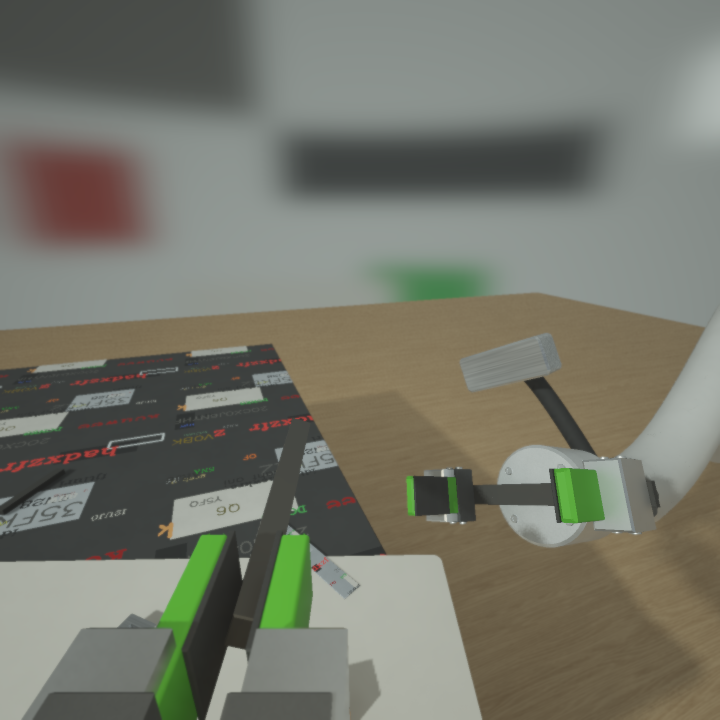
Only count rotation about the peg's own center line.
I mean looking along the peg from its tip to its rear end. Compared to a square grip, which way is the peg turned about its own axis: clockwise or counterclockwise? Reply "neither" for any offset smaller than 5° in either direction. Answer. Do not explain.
counterclockwise
